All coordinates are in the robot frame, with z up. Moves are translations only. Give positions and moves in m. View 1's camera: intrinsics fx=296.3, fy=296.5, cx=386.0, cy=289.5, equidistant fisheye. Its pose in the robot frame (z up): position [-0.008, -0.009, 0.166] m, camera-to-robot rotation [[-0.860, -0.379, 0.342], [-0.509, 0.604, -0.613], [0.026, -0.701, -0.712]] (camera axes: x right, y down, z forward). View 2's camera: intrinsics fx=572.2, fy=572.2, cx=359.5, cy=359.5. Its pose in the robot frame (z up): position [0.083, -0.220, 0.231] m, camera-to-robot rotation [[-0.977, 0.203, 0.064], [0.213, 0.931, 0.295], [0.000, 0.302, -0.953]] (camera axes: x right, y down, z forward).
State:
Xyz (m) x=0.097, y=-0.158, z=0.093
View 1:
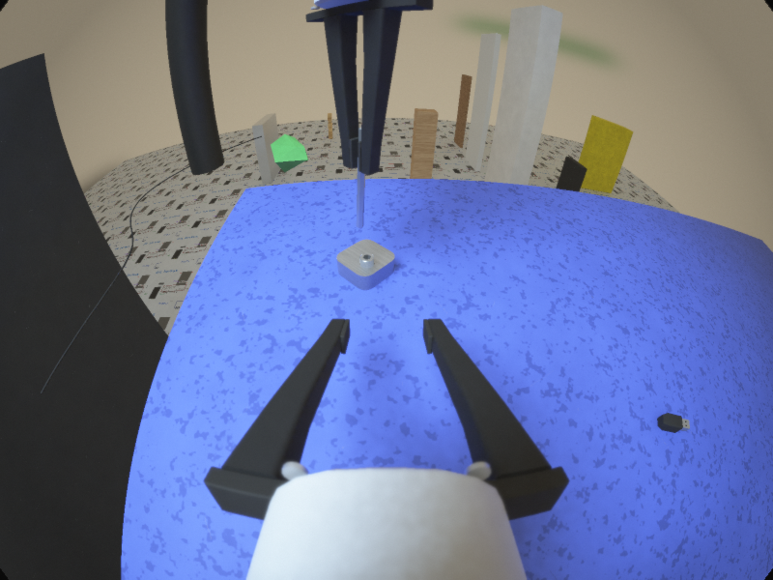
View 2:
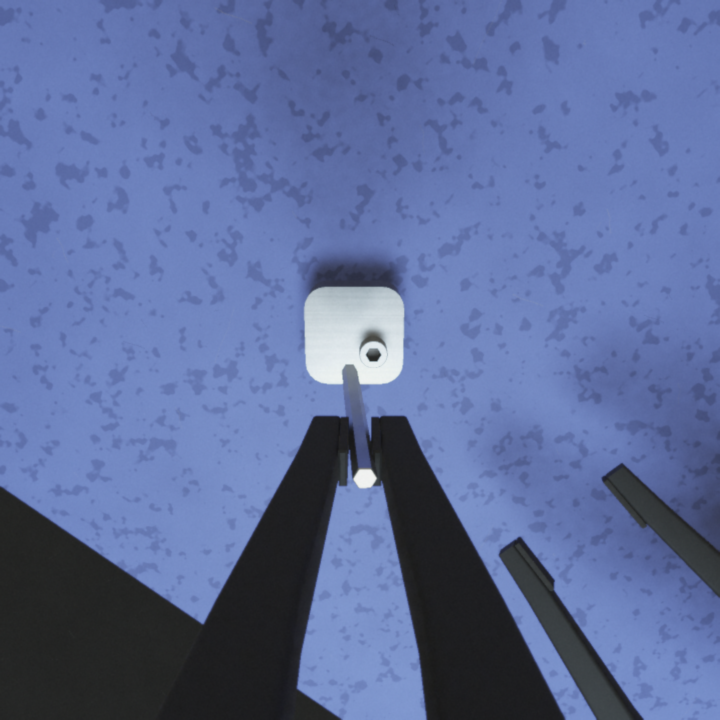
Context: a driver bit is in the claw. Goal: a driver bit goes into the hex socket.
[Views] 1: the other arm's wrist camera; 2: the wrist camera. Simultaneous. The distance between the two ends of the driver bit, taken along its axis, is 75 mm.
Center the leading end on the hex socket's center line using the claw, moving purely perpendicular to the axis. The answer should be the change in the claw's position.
x=-0.008, y=0.004, z=0.000
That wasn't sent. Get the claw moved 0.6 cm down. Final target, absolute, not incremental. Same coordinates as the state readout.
x=0.097, y=-0.158, z=0.087
